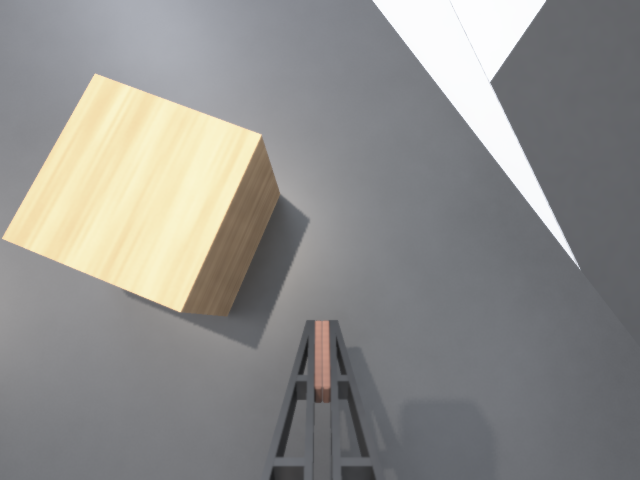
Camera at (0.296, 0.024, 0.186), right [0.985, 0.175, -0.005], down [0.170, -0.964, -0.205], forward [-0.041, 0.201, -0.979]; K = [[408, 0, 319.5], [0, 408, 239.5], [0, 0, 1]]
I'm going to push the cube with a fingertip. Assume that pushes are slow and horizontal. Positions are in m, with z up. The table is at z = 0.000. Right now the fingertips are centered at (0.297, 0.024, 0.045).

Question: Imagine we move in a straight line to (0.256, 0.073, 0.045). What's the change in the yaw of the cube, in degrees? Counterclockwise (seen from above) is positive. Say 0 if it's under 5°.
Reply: 14

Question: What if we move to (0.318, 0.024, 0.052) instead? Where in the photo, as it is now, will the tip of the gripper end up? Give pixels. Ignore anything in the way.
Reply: (387, 340)

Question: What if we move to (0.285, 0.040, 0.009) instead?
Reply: (302, 284)

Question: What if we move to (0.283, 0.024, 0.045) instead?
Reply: (282, 320)

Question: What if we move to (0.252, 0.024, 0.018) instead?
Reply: (214, 308)

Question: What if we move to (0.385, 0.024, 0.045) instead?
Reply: (585, 375)

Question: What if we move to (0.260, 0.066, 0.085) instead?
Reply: (215, 145)

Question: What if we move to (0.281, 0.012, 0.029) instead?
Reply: (275, 352)

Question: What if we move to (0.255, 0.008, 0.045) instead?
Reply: (192, 353)
